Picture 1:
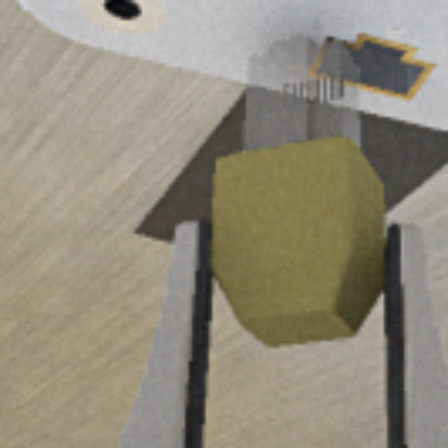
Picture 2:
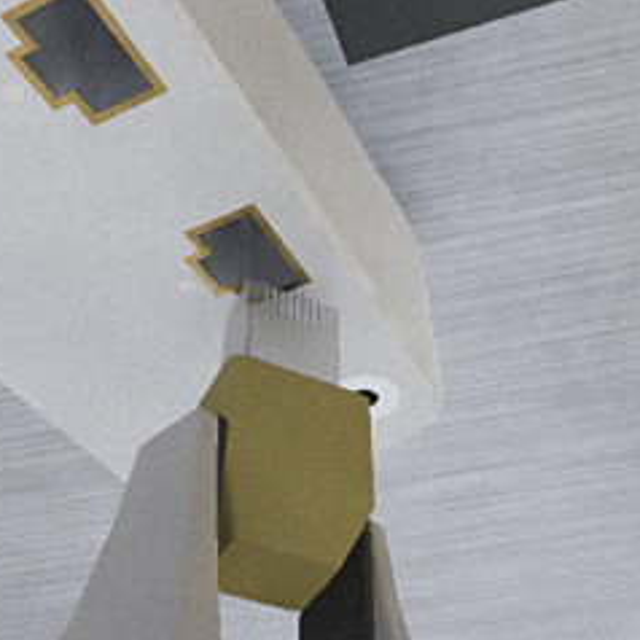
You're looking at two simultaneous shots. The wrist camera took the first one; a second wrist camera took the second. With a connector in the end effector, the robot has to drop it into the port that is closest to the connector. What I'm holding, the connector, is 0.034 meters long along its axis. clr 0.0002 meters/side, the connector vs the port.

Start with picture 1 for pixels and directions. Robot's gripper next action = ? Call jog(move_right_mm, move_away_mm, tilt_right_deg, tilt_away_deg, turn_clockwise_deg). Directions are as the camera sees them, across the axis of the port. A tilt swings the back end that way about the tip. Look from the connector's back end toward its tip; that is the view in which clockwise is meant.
jog(8.1, 2.5, -4, -1, 36)
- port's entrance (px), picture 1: [370, 69]
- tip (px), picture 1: [304, 61]
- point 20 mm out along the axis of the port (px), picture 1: [360, 213]
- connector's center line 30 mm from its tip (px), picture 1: [299, 295]
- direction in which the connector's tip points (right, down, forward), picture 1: [-0.03, -0.85, 0.52]
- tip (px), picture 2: [282, 311]
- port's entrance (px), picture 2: [250, 257]
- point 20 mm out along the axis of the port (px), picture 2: [244, 401]
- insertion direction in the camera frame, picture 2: [-0.04, -0.66, 0.75]
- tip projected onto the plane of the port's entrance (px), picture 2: [282, 302]
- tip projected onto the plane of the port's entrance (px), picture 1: [305, 51]
